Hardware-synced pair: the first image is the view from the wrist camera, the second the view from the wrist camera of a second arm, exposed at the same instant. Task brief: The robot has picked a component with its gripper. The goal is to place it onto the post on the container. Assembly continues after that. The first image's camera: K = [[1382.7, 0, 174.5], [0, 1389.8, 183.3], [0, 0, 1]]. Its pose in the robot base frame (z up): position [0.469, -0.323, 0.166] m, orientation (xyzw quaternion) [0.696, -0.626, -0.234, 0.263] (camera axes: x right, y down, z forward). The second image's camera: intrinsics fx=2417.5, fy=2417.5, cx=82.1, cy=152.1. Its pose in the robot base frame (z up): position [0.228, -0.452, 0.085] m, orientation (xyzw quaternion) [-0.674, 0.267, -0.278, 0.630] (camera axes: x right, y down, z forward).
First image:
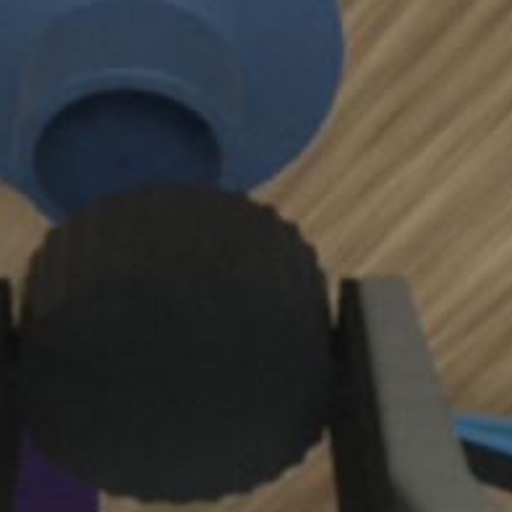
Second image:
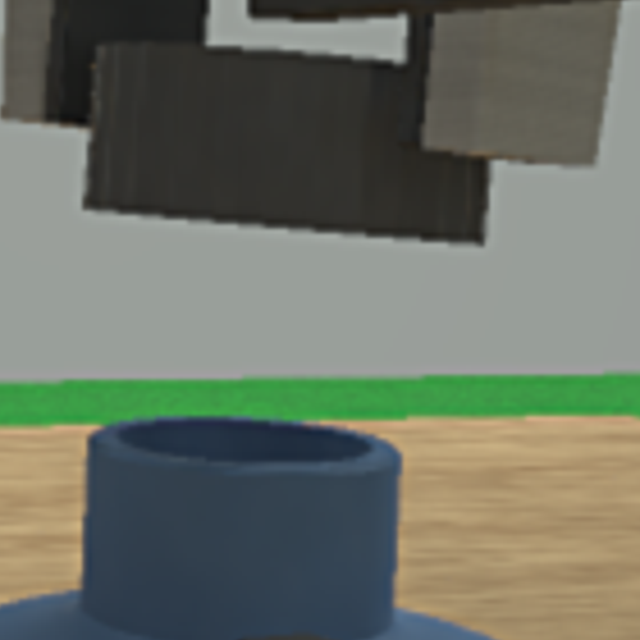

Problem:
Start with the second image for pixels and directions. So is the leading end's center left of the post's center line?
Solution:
no
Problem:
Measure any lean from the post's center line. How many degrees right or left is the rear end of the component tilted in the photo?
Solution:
2.5° right.
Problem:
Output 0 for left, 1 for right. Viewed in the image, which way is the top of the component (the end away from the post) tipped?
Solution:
1
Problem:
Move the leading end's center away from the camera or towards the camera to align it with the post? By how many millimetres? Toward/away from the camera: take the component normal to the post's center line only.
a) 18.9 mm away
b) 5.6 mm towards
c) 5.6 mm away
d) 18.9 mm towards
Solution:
c
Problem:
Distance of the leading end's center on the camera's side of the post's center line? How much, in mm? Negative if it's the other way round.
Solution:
5.6
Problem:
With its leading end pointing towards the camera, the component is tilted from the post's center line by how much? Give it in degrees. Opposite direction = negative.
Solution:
4.1
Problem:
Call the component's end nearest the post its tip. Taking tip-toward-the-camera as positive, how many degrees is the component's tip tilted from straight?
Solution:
4.1 degrees
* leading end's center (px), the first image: (175, 304)
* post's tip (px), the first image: (128, 164)
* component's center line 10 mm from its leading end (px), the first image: (175, 375)
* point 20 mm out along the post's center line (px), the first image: (123, 299)
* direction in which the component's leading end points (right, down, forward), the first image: [0.00, -0.59, 0.81]
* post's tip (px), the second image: (243, 440)
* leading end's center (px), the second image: (282, 227)
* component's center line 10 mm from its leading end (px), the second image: (293, 97)
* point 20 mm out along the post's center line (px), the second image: (254, 187)
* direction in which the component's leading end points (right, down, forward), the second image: [-0.09, 1.00, -0.02]
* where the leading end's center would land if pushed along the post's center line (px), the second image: (272, 454)
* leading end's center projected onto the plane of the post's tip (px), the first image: (174, 187)
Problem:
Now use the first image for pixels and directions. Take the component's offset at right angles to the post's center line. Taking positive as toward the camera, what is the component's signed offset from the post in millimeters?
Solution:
-3.3 mm
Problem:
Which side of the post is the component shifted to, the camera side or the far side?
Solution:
The far side, 3.3 mm.
